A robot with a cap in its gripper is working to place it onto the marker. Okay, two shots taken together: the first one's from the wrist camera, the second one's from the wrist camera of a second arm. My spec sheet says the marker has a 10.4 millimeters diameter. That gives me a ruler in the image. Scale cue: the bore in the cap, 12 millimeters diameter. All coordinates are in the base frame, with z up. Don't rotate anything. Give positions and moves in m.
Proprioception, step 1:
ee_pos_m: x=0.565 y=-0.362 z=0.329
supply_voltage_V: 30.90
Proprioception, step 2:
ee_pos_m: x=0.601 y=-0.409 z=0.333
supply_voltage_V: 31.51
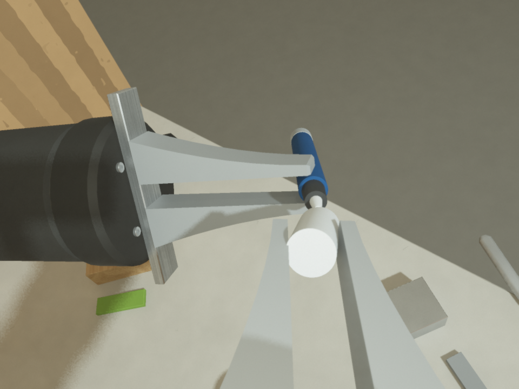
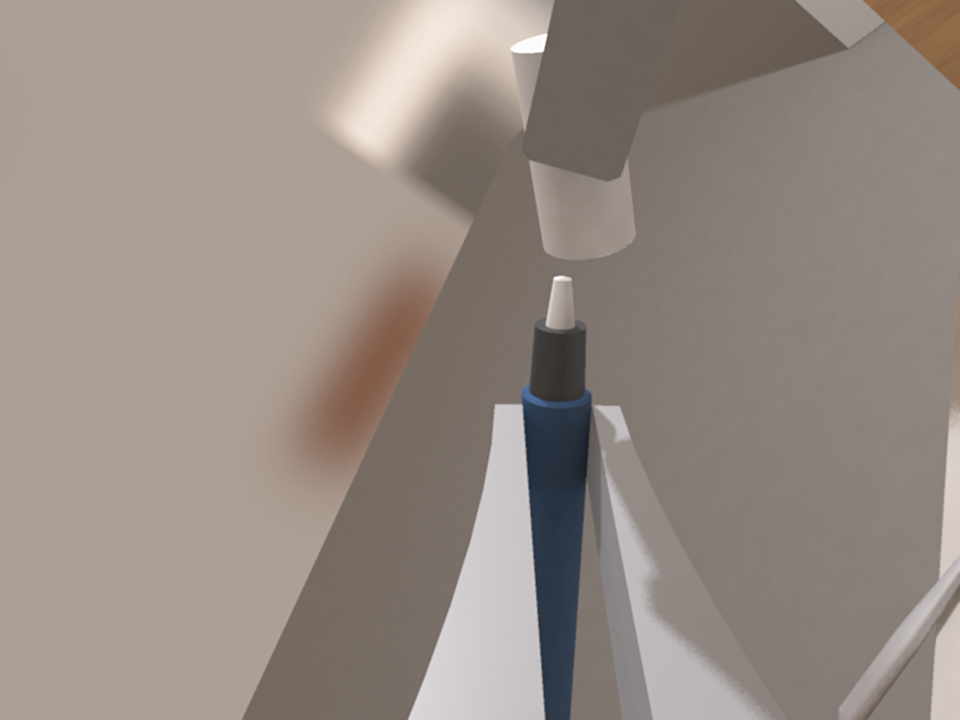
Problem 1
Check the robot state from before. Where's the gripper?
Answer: x=0.601 y=-0.409 z=0.333
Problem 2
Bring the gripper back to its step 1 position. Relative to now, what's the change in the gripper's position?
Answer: x=-0.036 y=0.047 z=-0.004
